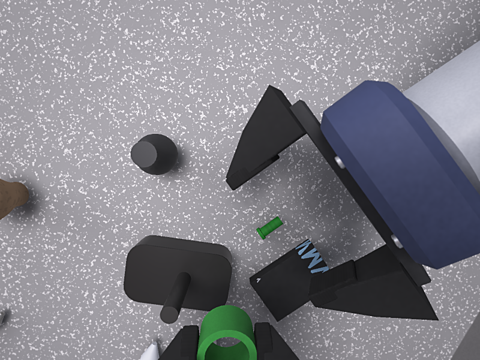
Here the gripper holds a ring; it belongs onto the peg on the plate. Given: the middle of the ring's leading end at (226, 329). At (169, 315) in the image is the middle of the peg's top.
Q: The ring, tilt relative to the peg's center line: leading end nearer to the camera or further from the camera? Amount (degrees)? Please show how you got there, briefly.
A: Leading end at (226, 329)
10 mm back along its center line: (226, 345)
If it were straight, that would be at (226, 344)
The difference has a component of 0.4 px further from the camera
At about 2.23 px/mm, that's 0.4 / 2.23 = 0.2 mm
Its rear end leans asin(0.2 / 10) = 1° that way, so its leading end points nearer to the camera
=> Nearer, 1°
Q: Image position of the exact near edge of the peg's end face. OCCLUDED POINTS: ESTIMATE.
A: (170, 306)
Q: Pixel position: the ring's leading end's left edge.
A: (201, 324)
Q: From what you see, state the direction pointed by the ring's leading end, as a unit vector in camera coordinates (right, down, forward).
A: [-0.06, -0.11, 0.99]
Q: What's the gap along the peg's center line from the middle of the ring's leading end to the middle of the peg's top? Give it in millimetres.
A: 1.5 mm
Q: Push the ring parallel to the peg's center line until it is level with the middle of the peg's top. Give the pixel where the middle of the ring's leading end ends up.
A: (226, 327)
